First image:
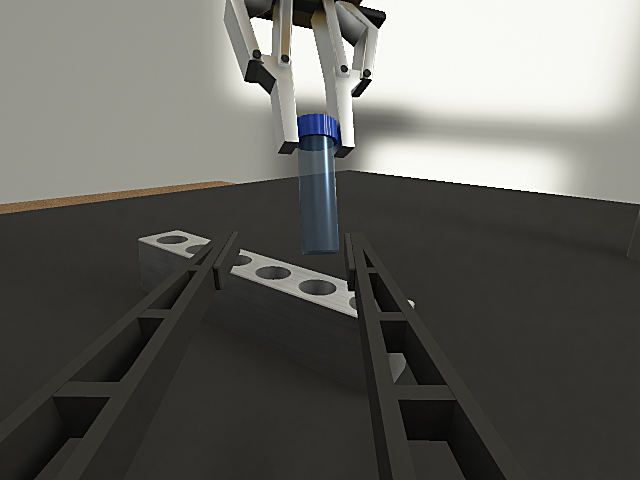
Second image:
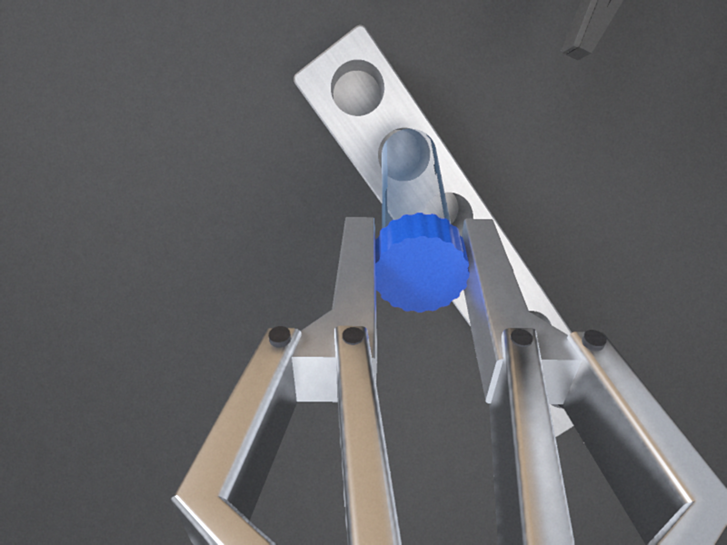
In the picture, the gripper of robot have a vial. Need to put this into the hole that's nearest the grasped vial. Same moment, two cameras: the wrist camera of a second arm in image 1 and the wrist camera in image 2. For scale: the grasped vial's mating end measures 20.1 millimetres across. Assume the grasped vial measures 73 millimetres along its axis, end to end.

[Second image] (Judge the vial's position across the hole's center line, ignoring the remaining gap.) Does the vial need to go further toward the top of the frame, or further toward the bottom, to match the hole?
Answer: Further toward the bottom

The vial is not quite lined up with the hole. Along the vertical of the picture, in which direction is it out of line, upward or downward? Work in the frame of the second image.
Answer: Upward

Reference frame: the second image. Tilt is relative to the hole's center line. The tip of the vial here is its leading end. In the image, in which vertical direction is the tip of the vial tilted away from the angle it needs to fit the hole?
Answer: Up

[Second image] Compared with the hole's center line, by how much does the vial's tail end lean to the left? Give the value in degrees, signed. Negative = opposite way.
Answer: 3

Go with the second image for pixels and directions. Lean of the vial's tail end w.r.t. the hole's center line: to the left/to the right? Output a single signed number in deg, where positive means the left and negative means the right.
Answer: 3

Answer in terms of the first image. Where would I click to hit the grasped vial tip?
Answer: (320, 253)

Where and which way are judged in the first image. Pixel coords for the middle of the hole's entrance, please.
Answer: (317, 287)

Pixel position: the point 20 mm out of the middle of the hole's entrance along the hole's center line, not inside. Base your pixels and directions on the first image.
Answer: (319, 253)

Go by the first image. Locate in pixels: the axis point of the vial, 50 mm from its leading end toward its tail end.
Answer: (316, 163)

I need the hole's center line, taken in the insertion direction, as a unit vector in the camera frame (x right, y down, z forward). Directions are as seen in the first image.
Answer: [-0.07, 0.96, 0.28]

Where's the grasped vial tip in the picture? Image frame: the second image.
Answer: (409, 153)

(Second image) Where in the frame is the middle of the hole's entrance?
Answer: (404, 154)

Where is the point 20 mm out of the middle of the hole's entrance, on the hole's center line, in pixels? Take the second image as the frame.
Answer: (409, 155)

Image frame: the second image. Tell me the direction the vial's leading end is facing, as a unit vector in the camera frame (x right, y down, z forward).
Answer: [0.02, -0.61, 0.79]

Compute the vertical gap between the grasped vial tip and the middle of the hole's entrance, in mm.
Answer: 19.9 mm

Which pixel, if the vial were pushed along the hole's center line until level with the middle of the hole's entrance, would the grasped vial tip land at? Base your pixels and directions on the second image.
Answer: (403, 152)

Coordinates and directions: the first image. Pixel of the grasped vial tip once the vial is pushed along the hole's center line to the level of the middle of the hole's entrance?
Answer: (318, 287)
